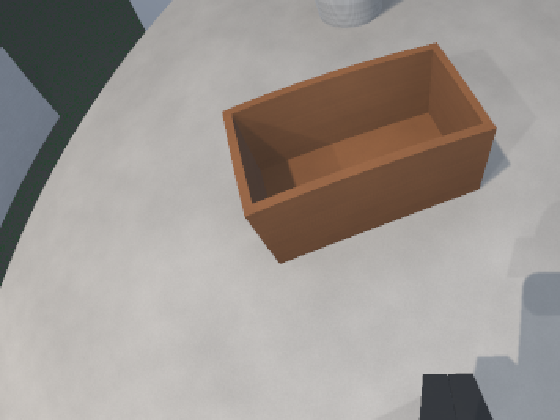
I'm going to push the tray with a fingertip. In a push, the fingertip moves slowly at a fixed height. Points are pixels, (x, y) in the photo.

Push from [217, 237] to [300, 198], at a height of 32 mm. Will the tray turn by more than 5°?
Yes.
